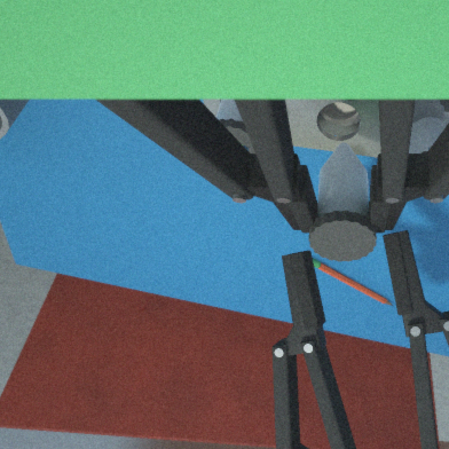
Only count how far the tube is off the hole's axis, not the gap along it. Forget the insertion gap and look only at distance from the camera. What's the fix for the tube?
Move it away from the camera.

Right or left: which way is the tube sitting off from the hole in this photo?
right
